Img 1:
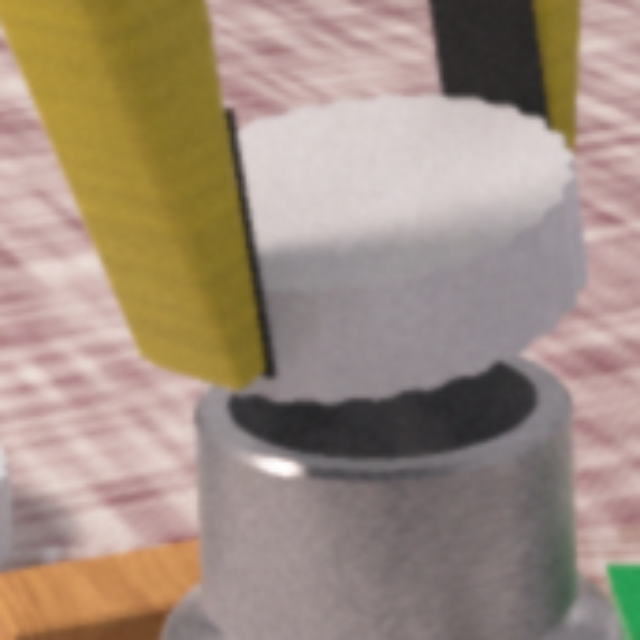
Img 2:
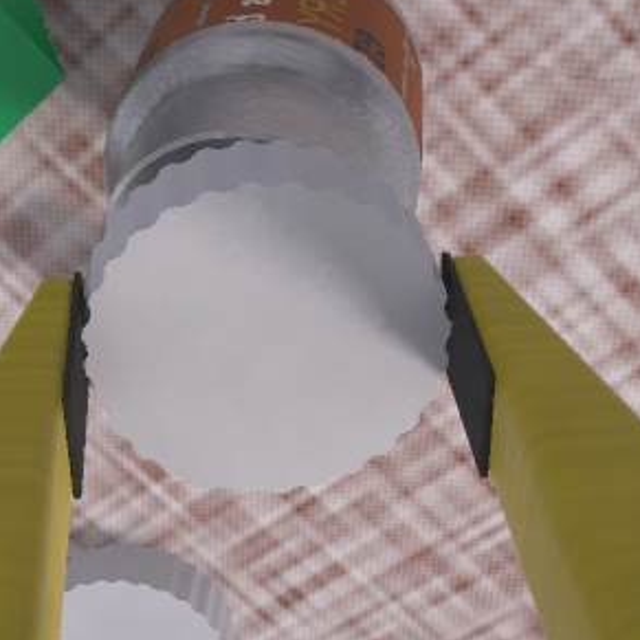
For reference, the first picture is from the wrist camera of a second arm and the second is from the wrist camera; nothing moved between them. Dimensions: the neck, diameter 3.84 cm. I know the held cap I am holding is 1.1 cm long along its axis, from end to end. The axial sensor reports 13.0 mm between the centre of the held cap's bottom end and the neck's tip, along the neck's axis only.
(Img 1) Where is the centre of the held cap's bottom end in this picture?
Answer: [369, 291]
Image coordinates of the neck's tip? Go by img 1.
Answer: [382, 398]
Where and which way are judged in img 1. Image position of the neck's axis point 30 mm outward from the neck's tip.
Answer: [372, 110]
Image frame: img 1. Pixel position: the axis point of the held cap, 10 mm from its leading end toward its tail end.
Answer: [356, 199]
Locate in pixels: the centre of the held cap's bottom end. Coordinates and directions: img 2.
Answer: [260, 299]
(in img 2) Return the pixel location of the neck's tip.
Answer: [239, 263]
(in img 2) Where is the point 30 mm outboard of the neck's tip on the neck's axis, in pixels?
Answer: [208, 392]
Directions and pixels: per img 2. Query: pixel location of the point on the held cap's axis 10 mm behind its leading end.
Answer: [265, 342]
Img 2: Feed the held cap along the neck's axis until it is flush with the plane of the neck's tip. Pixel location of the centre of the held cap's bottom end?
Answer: [270, 248]
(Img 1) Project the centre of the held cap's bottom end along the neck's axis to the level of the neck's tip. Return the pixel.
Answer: [374, 417]
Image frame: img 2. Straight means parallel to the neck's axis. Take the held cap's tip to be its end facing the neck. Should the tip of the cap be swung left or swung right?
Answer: It should be swung right.
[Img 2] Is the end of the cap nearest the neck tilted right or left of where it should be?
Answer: left
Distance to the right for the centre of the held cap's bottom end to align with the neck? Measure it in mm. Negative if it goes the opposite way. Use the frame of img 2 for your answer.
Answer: -3.7
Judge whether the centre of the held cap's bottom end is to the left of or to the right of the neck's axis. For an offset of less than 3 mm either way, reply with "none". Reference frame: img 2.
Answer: right
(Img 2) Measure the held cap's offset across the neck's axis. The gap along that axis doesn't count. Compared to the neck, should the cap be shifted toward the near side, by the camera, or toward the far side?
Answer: Toward the far side, 3.4 mm.
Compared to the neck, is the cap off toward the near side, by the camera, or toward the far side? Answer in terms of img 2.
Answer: Toward the near side, 3.4 mm.
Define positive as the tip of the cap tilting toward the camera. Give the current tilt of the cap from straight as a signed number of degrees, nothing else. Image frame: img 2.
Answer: -3
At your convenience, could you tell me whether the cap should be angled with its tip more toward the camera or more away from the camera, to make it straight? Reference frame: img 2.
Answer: Toward
